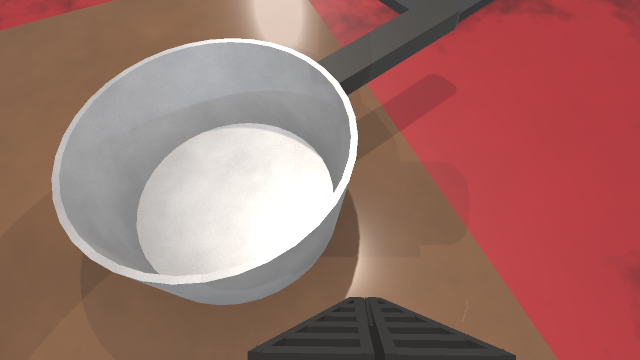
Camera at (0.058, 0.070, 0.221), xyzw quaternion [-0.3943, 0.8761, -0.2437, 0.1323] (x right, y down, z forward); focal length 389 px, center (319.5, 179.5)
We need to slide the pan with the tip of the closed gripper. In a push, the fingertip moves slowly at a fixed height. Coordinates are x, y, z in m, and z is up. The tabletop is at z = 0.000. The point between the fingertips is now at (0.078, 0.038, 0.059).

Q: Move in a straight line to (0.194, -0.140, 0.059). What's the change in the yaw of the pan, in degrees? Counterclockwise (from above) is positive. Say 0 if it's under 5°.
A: 9

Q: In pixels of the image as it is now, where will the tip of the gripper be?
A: (433, 4)

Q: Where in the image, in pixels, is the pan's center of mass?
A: (236, 175)

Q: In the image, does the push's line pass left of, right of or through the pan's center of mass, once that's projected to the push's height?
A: Right of it

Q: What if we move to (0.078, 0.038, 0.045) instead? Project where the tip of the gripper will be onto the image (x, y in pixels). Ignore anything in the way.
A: (362, 325)

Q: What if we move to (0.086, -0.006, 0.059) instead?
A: (421, 237)

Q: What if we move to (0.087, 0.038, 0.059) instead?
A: (349, 301)
